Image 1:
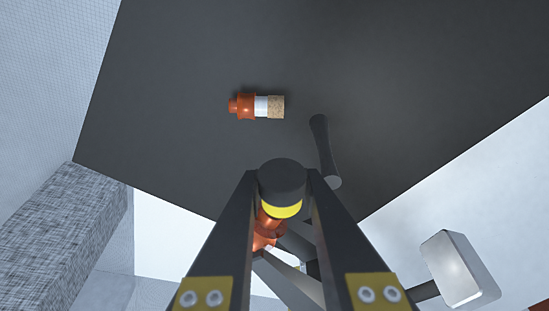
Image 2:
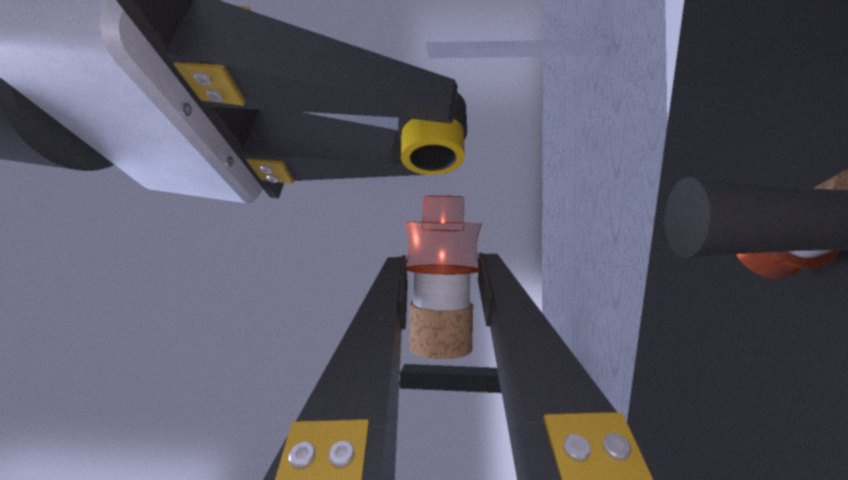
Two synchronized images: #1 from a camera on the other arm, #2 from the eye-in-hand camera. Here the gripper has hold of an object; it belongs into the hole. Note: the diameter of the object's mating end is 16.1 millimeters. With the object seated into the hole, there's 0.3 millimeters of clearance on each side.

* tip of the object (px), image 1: (273, 210)
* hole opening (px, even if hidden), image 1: (281, 201)
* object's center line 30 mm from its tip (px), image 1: (256, 234)
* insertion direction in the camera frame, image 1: [-0.01, -0.75, -0.66]
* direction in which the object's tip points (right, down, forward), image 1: [0.42, -0.71, -0.57]
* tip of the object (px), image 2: (443, 196)
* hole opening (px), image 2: (433, 158)
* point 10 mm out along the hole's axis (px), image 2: (433, 180)
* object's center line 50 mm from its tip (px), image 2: (441, 325)
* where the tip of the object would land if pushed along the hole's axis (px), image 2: (442, 165)
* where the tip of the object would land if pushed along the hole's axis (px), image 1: (273, 196)

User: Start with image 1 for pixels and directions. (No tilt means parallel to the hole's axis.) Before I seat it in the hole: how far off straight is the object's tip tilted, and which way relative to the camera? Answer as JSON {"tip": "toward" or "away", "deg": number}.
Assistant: {"tip": "away", "deg": 2}

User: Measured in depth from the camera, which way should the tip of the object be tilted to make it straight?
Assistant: Toward the camera

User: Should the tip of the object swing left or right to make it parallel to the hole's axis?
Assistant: left

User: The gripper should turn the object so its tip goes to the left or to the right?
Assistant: So the tip goes to the left.

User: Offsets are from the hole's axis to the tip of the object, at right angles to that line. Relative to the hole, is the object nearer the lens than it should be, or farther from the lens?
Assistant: Farther

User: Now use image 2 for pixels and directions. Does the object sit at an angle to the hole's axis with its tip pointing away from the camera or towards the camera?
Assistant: towards

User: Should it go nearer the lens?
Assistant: Yes

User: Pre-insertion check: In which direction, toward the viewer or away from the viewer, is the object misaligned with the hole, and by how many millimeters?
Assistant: Away from the viewer, 5.1 mm

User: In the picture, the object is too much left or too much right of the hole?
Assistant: Too much right

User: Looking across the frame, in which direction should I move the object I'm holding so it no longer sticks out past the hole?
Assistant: To the left.
